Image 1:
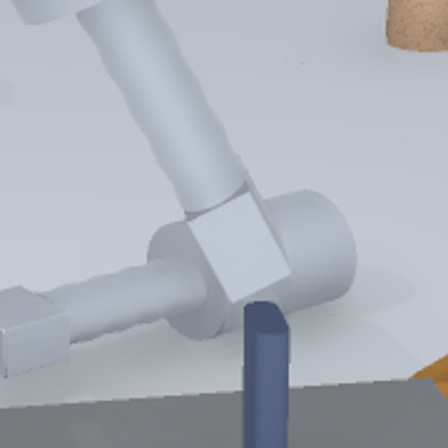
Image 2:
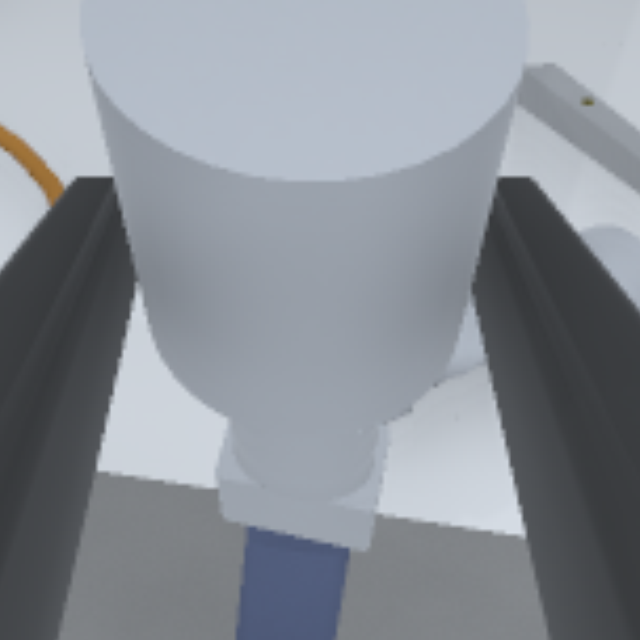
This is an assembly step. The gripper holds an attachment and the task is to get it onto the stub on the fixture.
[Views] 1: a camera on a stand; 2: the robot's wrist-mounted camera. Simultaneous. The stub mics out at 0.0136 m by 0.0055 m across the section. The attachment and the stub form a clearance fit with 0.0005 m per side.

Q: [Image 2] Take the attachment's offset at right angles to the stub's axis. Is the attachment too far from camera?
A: No
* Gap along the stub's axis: 8 mm
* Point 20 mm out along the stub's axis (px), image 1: (268,195)
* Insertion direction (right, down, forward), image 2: [-0.10, 0.87, 0.48]
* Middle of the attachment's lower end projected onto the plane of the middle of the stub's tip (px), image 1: (256,318)

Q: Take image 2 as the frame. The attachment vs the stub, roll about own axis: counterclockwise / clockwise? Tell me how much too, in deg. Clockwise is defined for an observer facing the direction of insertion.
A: Clockwise, 5 degrees

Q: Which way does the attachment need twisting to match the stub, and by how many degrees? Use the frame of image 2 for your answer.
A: Counterclockwise, 5°

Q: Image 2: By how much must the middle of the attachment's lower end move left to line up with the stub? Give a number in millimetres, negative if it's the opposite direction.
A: 0

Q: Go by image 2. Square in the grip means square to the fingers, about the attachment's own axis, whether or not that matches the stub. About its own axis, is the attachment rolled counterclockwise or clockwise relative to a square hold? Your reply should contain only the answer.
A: Clockwise
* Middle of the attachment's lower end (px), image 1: (256,267)
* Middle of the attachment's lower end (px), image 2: (303,496)

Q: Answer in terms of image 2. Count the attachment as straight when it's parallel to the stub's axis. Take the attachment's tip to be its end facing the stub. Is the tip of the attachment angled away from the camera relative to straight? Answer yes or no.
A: yes

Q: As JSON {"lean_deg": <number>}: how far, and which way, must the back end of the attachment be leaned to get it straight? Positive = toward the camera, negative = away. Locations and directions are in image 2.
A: {"lean_deg": -27}
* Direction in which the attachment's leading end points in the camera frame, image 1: [0.44, 0.81, 0.39]
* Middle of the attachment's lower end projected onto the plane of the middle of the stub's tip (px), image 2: (297,544)
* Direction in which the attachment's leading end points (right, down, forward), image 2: [0.00, 0.57, 0.82]
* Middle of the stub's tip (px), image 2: (299,535)
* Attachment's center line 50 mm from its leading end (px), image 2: (303,301)
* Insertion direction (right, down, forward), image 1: [-0.02, 0.92, 0.38]
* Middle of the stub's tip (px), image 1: (266,317)

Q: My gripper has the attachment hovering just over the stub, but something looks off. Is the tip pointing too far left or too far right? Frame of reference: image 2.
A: Too far right.

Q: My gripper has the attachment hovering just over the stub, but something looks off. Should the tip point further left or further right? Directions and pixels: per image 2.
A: Further left.

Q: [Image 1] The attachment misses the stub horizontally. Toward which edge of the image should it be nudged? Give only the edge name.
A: right

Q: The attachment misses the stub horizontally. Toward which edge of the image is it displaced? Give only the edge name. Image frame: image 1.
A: left
